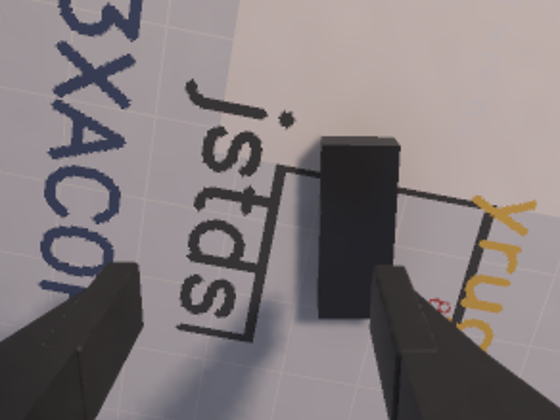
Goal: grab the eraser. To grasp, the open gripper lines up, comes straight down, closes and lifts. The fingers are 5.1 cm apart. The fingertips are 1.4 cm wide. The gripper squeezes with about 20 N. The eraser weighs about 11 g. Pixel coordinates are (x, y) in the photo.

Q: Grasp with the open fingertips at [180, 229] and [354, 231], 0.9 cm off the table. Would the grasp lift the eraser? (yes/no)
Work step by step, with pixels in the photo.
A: Way in: a finger hits the eraser at [358, 260].
Answer: no
